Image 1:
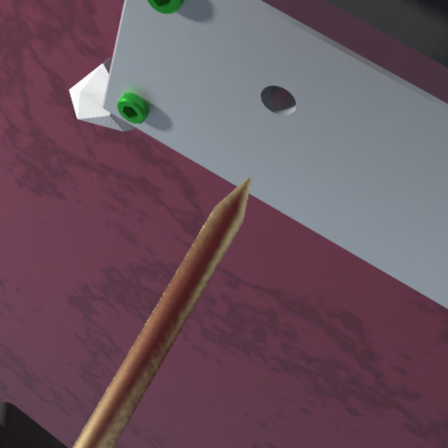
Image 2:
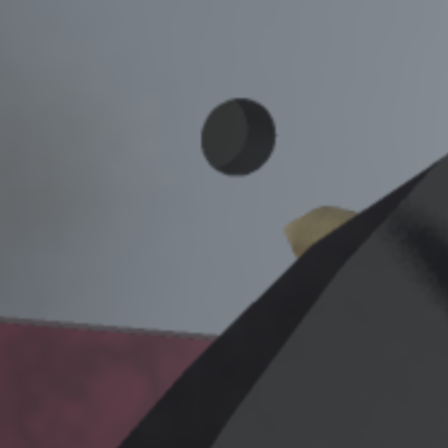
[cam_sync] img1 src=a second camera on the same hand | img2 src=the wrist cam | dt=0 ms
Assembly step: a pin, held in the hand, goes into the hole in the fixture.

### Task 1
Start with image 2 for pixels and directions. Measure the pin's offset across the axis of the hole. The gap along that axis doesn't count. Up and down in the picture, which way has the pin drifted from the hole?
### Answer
Down

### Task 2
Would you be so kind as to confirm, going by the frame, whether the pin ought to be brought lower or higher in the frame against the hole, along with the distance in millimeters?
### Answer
Higher, 4.5 mm

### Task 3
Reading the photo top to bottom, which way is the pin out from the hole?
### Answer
Toward the bottom

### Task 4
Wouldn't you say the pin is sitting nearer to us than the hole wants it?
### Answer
Yes

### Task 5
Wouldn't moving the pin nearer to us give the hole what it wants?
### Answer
No
